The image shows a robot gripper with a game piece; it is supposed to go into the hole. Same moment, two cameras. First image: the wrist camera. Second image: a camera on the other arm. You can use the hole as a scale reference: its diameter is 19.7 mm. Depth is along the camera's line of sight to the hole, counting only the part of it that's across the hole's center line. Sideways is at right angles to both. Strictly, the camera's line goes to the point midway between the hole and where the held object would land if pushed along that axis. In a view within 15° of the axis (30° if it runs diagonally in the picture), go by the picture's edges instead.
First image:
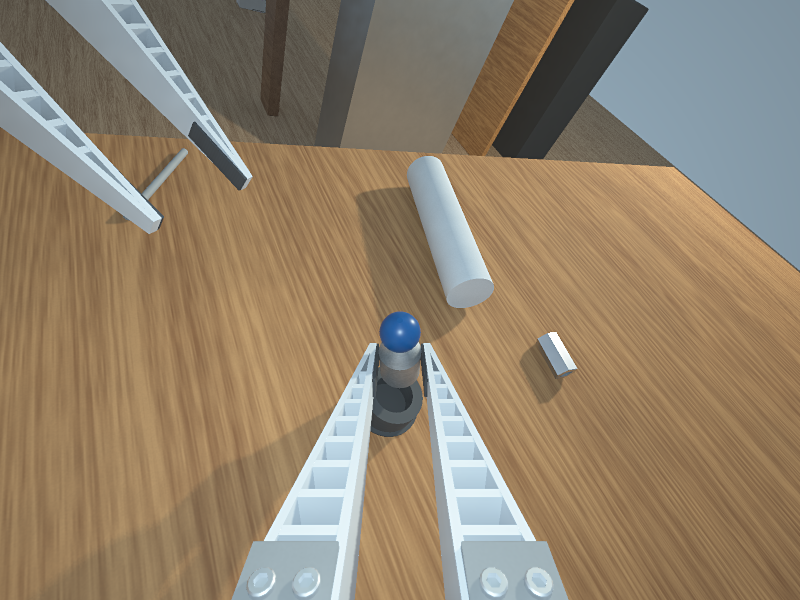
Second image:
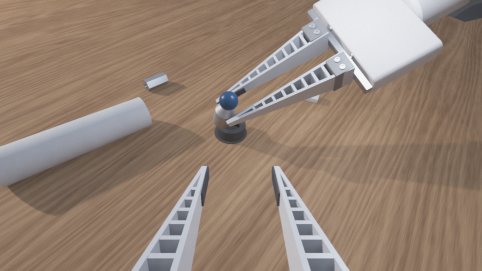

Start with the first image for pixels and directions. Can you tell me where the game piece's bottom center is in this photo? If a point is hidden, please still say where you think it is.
x=399, y=370
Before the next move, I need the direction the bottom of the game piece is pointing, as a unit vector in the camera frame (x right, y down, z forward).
[0.00, 0.62, 0.79]
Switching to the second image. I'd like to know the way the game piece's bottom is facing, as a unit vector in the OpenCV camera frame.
[-0.22, 0.48, 0.85]
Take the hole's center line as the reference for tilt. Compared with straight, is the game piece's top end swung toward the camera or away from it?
The top end is swung toward the camera.
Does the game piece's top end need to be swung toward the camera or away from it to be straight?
The top end needs to be swung away from the camera.
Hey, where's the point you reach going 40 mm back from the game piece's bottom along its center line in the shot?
x=229, y=97
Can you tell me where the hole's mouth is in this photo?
x=231, y=123
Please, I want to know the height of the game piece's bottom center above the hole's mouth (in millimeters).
6.4 mm
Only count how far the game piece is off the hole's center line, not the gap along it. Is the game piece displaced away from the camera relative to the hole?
No
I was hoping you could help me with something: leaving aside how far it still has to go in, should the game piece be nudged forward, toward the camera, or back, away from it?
back
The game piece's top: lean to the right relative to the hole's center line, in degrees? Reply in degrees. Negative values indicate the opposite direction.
9
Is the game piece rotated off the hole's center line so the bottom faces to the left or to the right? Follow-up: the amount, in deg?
left, 9 deg
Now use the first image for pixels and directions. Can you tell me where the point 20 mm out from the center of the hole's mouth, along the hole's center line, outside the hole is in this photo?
x=408, y=374
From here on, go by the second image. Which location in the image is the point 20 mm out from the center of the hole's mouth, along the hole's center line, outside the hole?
x=231, y=108
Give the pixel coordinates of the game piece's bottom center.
x=222, y=120
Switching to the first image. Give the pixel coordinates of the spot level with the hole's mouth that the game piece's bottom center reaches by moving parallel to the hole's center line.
x=395, y=376
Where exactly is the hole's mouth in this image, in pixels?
x=394, y=393
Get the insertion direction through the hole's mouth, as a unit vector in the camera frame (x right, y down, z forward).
[-0.33, 0.59, 0.73]
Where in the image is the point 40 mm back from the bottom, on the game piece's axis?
x=399, y=324
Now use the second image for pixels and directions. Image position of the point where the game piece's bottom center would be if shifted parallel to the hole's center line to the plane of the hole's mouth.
x=222, y=125
